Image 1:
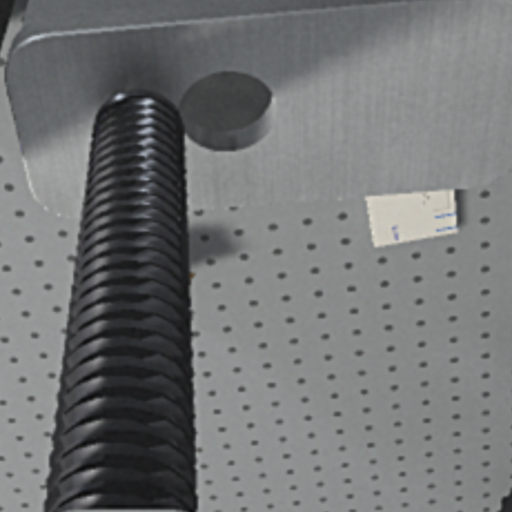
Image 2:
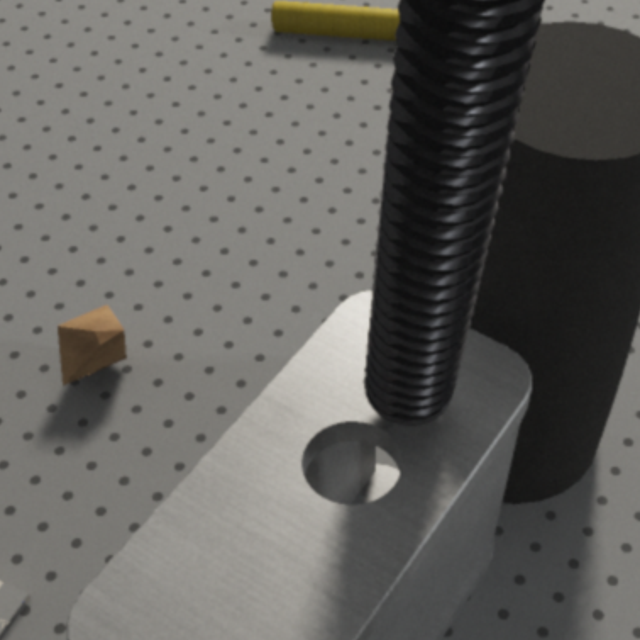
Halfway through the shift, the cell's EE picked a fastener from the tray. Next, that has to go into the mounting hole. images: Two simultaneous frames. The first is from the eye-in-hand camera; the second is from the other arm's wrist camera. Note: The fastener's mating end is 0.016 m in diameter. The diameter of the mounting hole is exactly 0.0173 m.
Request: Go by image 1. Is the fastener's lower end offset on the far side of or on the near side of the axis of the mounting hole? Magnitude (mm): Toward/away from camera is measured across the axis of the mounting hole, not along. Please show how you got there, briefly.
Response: Image 1: tip at [138, 127], mounting hole at [227, 112]
Image 2: tip at [408, 390], mounting hole at [351, 461]
Let g be the gap along the axis, d the offset away from image 1's camera, and s the offset to the right in image 1
s ≈ -15.4 mm
In image 1 it looks 0.8 mm out along the axis: 0.58 g + 0.81 d + 0.07 s = 0.8
In image 2 it looks 10.3 mm across the axis (right is positive): -0.78 d - 0.63 s = 10.3
Solving: g = 4.3 mm, d = -0.8 mm
Final answer: 0.8 mm to the near side
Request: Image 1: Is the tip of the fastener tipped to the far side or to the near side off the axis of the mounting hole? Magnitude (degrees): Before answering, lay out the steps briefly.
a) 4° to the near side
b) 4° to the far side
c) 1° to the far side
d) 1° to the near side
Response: Tip at [138, 127]
50 mm back along its center line: [129, 340]
If it were straight, that would be at [132, 360]
The difference has a component of 20.1 px to the near side
At about 5.36 px/mm, that's 20.1 / 5.36 = 3.8 mm
Its back end leans asin(3.8 / 50) = 4° that way, so its tip points to the far side
Final answer: b
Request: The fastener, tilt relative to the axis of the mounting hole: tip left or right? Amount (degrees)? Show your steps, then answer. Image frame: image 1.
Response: Tip at [138, 127]
50 mm back along its center line: [129, 340]
If it were straight, that would be at [132, 360]
The difference has a component of 1.5 px left
At about 7.98 px/mm, that's 1.5 / 7.98 = 0.2 mm
Its back end leans asin(0.2 / 50) = 0° that way
Final answer: 0°
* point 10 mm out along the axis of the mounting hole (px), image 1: [231, 147]
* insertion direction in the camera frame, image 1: [-0.01, -0.57, 0.82]
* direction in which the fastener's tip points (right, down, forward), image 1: [0.00, -0.51, 0.86]
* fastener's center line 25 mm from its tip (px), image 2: [423, 294]
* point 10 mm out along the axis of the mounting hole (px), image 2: [350, 428]
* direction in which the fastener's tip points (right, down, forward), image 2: [-0.08, 0.47, 0.88]
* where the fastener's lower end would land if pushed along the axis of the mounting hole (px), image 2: [407, 406]
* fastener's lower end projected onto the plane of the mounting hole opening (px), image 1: [139, 112]
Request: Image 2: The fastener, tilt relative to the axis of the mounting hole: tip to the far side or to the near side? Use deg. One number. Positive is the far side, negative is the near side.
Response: 2
